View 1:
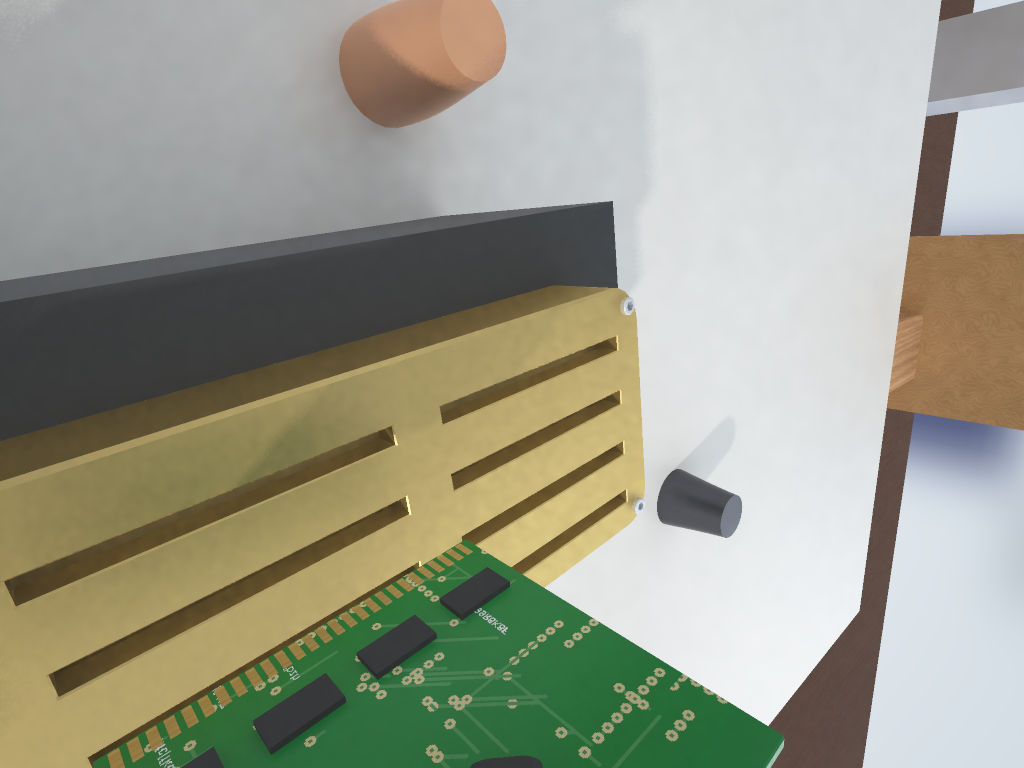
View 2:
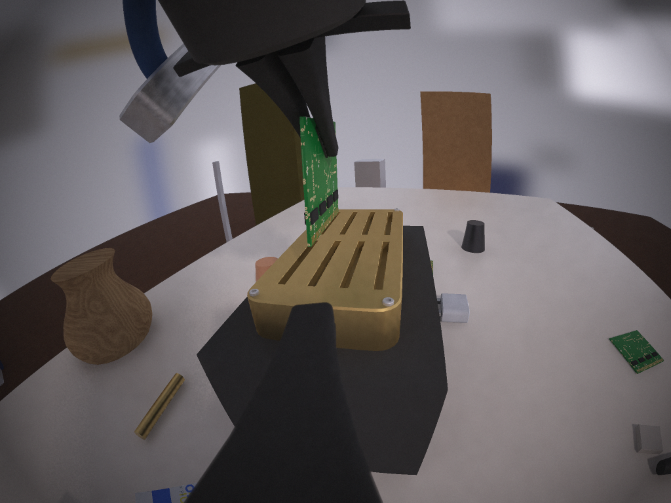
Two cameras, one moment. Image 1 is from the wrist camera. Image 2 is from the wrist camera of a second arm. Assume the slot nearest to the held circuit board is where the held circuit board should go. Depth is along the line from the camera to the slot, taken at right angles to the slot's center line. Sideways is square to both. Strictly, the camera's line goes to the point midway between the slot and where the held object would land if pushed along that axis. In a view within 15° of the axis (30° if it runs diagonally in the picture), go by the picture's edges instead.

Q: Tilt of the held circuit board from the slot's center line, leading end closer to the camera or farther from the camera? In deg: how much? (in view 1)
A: 2 deg closer

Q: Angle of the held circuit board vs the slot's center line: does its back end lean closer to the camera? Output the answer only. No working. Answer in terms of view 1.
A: No

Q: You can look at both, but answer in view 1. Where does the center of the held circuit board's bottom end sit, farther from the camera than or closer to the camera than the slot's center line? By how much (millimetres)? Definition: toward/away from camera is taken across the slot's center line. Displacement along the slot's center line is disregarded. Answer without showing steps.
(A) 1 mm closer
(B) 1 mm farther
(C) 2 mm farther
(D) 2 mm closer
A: B

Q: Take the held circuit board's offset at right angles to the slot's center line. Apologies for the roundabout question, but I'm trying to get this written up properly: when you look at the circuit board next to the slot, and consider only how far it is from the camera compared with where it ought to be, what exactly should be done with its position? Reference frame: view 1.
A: Move it closer to the camera

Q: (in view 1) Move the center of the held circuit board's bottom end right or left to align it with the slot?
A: Left
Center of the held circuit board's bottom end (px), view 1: [317, 631]
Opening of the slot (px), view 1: [263, 579]
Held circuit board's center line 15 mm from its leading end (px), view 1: [369, 689]
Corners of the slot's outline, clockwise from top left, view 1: [48, 676], [406, 497], [409, 514], [59, 698]
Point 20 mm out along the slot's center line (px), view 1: [314, 635]
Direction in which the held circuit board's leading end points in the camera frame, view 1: [-0.68, -0.19, 0.71]
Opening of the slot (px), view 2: [326, 259]
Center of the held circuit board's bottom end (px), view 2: [325, 226]
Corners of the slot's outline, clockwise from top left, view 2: [335, 240], [341, 240], [315, 286], [307, 285]
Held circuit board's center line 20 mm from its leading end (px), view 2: [323, 189]
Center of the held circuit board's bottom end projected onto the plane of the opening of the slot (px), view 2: [328, 258]
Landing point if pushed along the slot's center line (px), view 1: [270, 580]

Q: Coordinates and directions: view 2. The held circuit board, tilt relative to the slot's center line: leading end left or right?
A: Left

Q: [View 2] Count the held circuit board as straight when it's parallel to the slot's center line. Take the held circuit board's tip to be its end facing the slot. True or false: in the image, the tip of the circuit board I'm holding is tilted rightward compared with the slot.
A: False
